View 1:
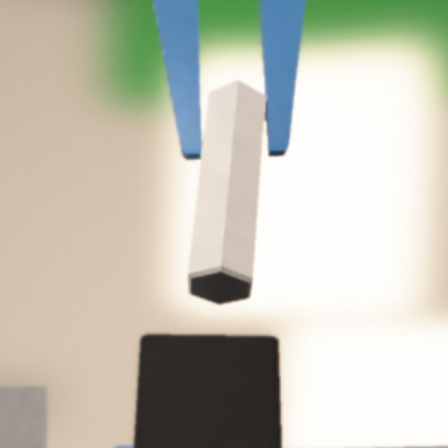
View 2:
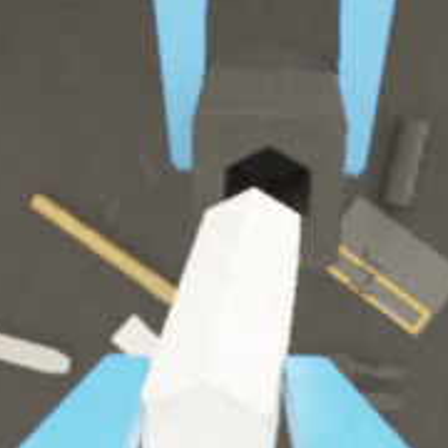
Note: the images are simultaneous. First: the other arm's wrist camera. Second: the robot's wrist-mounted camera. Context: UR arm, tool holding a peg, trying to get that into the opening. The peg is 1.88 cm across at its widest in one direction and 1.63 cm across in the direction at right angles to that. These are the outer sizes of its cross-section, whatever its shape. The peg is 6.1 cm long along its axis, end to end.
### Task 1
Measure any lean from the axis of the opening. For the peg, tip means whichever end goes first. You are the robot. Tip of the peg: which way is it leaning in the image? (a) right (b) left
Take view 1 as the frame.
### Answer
b
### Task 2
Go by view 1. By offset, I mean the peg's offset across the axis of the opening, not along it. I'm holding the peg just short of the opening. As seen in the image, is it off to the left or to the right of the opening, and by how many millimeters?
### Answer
To the right, 2.4 mm
